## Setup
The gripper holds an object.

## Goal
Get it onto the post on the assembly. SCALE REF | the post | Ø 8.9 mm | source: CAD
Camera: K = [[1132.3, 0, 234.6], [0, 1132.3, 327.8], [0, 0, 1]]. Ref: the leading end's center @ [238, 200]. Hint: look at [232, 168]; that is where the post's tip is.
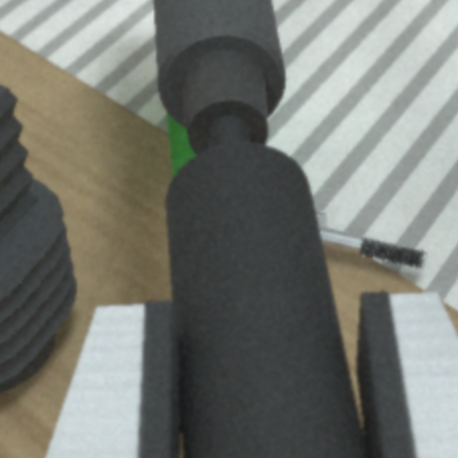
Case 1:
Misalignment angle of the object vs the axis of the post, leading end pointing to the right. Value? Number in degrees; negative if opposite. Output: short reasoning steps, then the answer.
Leading end at [238, 200]
20 mm back along its center line: [261, 364]
If it were straight, that would be at [258, 367]
The difference has a component of 3.0 px to the right
At about 13.06 px/mm, that's 3.0 / 13.06 = 0.2 mm
Its rear end leans asin(0.2 / 20) = 1° that way, so its leading end points to the left
Answer: -1
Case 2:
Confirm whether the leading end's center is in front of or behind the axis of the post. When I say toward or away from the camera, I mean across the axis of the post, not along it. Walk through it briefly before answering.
Leading end at [238, 200], post at [232, 168]
Gap along the axis ≈ 7.5 mm
Pushed straight on, it lands at [232, 148]
Its miss has a component of 20.4 px toward the viewer
Scale that way ≈ 8.46 px/mm
Offset = 20.4 / 8.46 = 2.4 mm
Answer: in front
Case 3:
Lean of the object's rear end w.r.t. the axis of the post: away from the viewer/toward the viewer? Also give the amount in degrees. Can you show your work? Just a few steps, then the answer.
Leading end at [238, 200]
20 mm back along its center line: [261, 364]
If it were straight, that would be at [258, 367]
The difference has a component of 2.9 px toward the viewer
At about 8.66 px/mm, that's 2.9 / 8.66 = 0.3 mm
Its rear end leans asin(0.3 / 20) = 1° that way, so its leading end points away from the viewer
Answer: toward, 1°
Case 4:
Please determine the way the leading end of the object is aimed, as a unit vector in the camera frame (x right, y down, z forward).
[-0.09, -0.71, 0.70]
